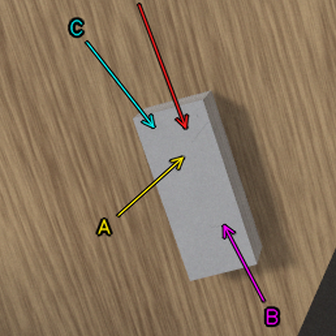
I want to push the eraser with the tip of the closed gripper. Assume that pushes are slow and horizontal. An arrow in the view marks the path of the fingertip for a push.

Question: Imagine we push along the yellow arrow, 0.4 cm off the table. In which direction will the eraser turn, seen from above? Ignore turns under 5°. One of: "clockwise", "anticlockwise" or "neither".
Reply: clockwise
